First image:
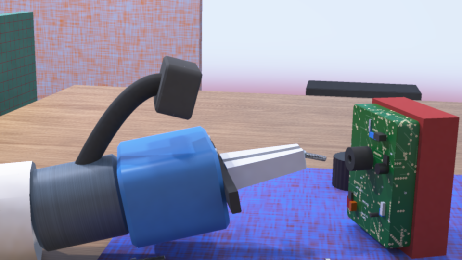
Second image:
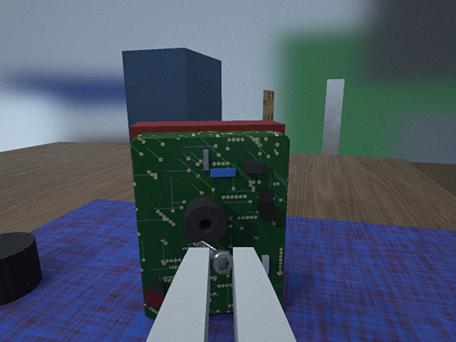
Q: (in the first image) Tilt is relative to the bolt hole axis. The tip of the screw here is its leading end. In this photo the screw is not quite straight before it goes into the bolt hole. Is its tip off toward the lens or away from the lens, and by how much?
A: Away from the lens, 18°
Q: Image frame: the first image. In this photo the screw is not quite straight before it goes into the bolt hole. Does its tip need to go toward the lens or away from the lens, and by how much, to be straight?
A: Toward the lens, 18°
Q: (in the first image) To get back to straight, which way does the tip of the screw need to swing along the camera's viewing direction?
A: Toward the camera
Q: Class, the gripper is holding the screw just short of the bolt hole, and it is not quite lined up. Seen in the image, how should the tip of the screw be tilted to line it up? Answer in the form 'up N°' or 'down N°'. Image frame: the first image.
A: up 11°
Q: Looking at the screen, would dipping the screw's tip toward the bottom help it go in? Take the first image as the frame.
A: No
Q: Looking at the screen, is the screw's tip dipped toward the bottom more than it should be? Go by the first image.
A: Yes
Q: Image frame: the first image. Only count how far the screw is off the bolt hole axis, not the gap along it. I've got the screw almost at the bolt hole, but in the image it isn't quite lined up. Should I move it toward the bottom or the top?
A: bottom
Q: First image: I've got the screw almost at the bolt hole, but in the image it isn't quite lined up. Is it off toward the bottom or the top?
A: top
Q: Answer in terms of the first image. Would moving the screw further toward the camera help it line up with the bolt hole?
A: Yes
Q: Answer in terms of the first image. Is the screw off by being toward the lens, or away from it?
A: Away from the lens, 2.2 mm.
